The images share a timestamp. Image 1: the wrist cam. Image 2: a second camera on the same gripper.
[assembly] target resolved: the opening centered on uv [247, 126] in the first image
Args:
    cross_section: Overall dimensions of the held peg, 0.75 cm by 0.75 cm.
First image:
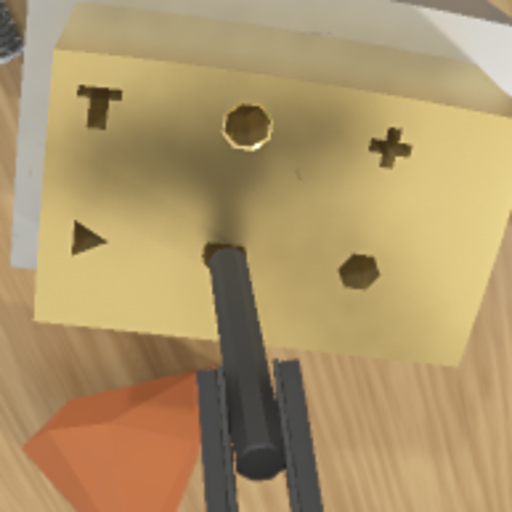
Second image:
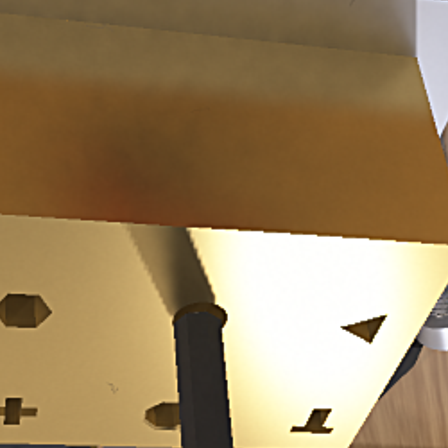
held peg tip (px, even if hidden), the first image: (227, 263)
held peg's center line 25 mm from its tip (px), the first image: (239, 335)
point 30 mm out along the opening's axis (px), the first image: (260, 190)
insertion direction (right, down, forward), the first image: [-0.04, -0.56, 0.83]
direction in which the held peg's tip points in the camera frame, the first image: [-0.08, -0.59, 0.80]
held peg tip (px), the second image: (197, 325)
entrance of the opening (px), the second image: (169, 416)
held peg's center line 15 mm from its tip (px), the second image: (204, 403)
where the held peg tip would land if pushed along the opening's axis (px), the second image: (196, 316)
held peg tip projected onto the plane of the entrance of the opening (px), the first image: (227, 259)
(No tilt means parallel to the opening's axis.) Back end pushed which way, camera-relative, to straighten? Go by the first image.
Toward the camera.
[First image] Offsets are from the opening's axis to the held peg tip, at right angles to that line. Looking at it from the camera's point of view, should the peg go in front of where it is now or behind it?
front
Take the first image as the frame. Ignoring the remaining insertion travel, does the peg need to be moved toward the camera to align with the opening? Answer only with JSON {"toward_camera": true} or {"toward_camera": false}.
{"toward_camera": true}
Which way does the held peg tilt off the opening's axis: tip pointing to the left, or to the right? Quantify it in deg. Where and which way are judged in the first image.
1.7 degrees left
